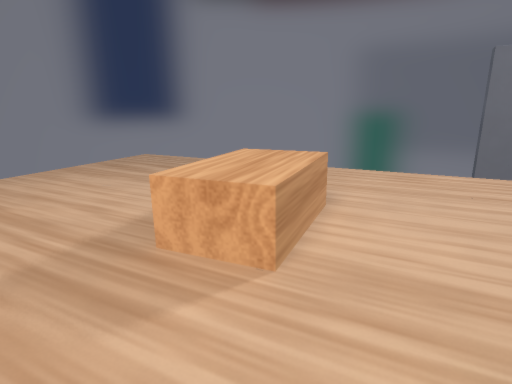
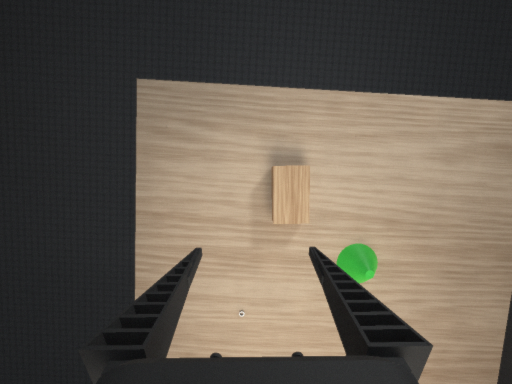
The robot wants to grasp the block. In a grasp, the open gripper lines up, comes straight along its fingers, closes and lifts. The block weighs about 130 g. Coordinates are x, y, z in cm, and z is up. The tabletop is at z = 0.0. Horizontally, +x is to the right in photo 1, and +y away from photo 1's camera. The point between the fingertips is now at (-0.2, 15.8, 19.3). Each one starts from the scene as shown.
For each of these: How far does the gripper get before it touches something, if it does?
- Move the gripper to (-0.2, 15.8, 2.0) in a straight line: About 15.7 cm
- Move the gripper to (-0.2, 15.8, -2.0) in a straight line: About 15.7 cm
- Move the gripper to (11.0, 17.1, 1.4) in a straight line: About 18.6 cm
